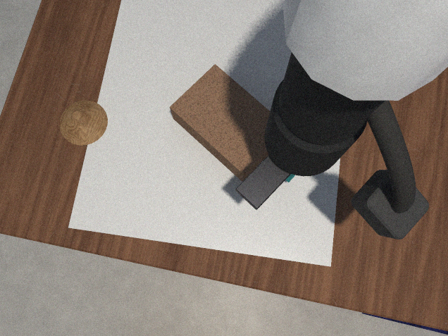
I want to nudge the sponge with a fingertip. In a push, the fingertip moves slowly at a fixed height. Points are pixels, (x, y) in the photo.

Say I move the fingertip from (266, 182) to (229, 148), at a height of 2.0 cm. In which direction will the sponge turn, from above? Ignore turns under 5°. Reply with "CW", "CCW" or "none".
CW
